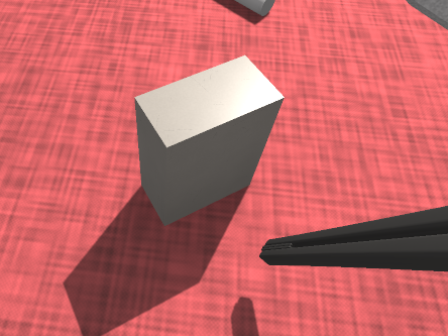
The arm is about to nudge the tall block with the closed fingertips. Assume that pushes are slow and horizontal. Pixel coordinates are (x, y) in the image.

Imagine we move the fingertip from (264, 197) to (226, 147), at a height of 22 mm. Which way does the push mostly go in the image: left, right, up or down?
up

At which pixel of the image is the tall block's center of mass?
(201, 148)

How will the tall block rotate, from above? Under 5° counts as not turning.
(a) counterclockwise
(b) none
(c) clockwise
a
